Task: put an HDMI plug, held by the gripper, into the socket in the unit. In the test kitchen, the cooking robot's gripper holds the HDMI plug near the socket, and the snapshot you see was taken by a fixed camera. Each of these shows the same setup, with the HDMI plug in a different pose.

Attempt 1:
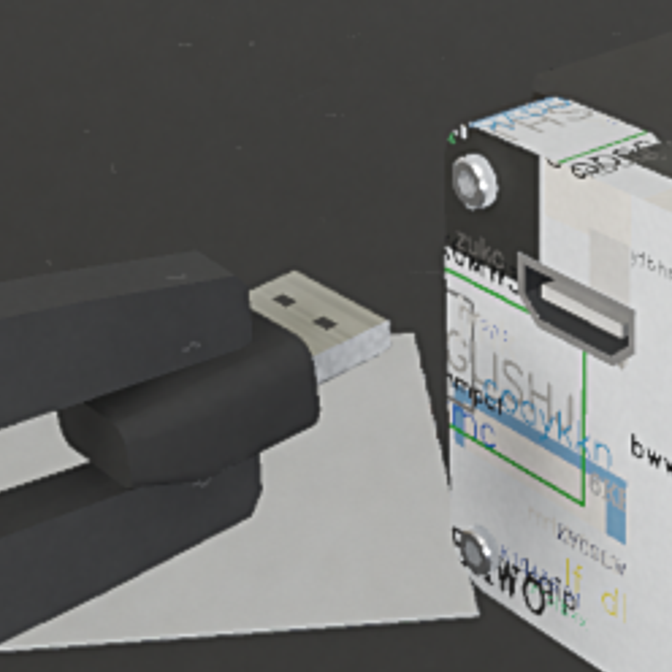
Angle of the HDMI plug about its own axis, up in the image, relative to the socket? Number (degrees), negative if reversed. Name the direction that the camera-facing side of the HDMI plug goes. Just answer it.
1
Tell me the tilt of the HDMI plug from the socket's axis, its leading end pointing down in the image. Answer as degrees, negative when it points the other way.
-5
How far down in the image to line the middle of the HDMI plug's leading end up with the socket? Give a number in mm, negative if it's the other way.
7.4
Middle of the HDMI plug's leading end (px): [345, 315]

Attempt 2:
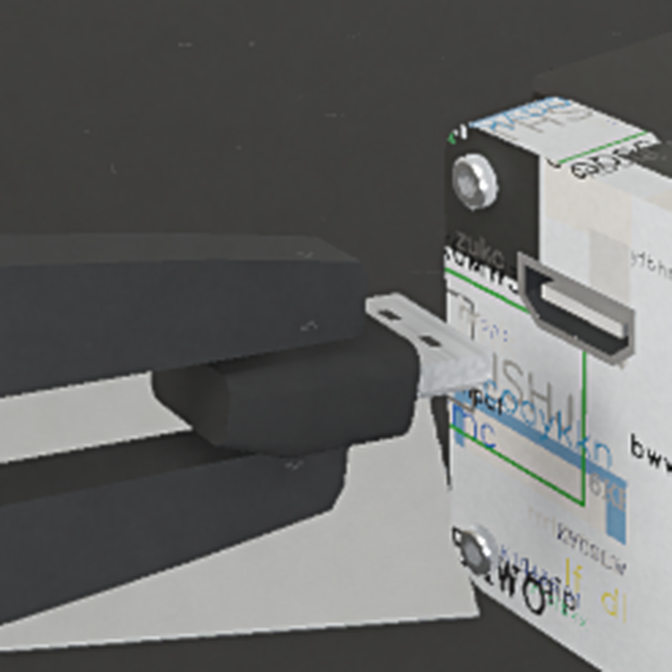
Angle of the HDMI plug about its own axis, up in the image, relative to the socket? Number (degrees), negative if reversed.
-2
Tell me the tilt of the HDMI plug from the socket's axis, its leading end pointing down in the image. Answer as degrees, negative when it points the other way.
9
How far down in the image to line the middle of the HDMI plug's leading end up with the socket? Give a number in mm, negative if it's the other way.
1.7
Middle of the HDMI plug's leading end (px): [443, 344]

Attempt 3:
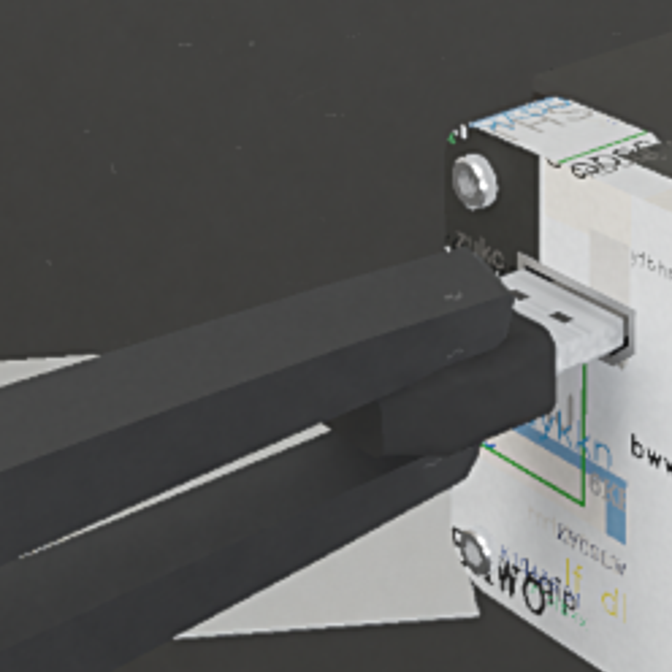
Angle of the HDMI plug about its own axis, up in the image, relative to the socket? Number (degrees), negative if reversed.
0
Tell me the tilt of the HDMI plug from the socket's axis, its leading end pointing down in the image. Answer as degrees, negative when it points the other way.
0
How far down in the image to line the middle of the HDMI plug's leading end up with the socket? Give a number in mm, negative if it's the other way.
0.0
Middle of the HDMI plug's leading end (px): [573, 314]

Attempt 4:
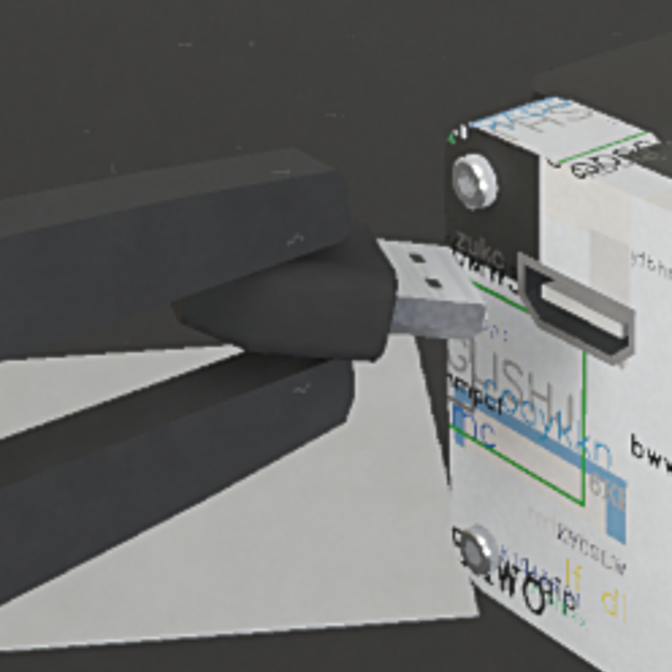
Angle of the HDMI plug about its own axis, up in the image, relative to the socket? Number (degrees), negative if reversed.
-1
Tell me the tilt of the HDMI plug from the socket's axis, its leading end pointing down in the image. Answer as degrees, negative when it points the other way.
25
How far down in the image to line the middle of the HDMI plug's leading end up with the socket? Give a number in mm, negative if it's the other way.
5.1
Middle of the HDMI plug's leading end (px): [464, 297]

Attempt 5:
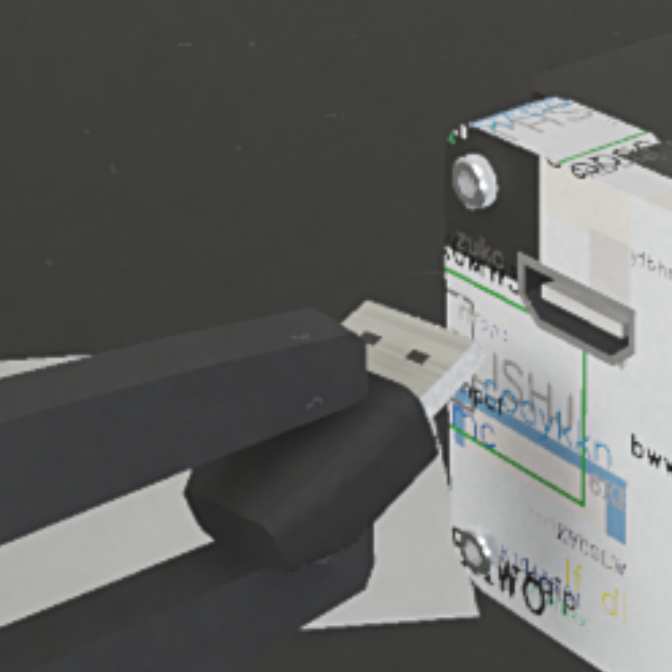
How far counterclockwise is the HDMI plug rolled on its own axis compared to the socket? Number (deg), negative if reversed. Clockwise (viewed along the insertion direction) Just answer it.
0
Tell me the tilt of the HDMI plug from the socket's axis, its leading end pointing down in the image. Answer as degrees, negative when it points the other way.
-21
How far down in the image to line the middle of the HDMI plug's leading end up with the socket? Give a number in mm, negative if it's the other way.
3.0
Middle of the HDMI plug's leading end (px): [428, 335]

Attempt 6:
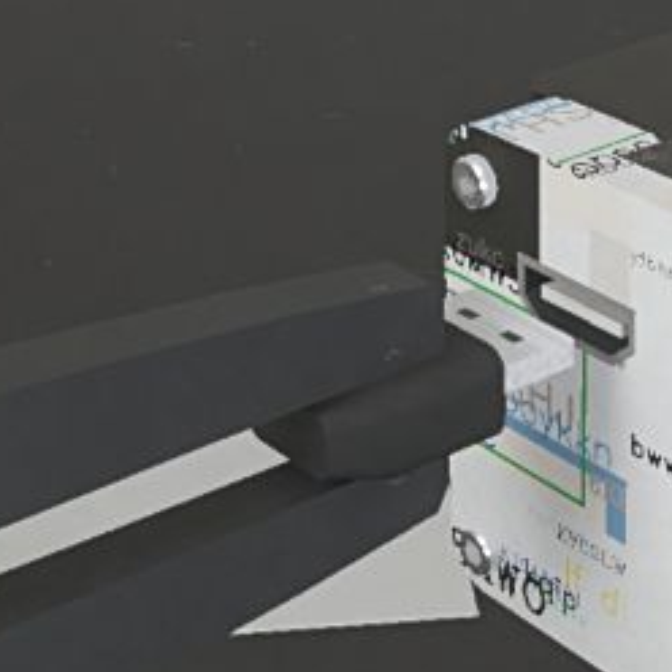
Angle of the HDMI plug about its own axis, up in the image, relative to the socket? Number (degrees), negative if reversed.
0
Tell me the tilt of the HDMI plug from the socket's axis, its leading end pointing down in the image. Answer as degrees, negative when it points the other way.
0
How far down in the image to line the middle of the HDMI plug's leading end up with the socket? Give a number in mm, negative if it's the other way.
0.0
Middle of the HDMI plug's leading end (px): [525, 333]

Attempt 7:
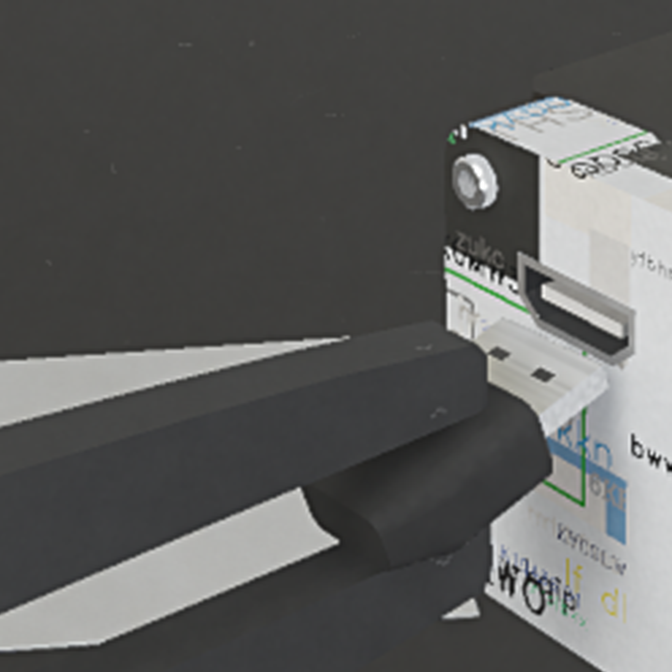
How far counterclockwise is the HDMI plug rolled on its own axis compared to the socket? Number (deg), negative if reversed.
1
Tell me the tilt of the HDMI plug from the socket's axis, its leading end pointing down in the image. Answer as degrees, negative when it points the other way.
-14
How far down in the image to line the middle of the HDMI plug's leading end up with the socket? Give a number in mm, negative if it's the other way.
-3.3
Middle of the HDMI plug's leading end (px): [558, 357]

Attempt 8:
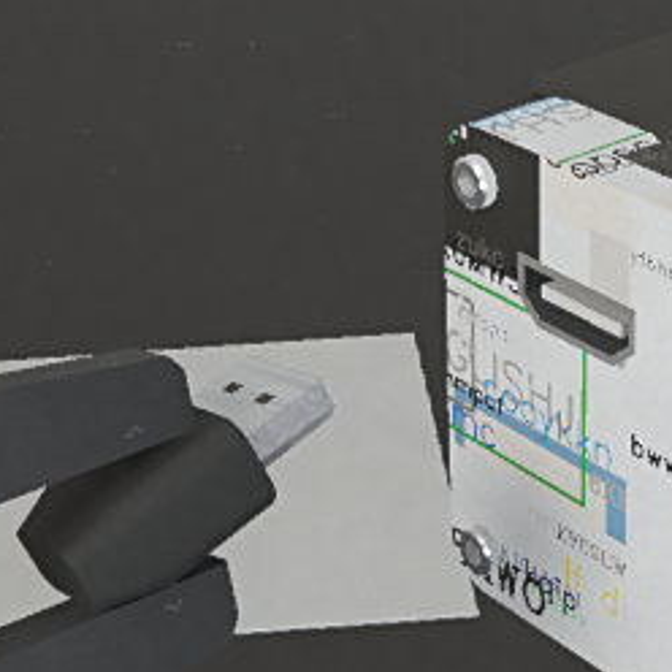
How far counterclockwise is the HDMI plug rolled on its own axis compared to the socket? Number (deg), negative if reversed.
16
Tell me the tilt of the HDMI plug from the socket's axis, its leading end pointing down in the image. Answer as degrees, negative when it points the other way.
-16
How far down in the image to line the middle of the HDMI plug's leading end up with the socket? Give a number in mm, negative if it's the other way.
3.1
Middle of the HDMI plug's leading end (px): [296, 385]
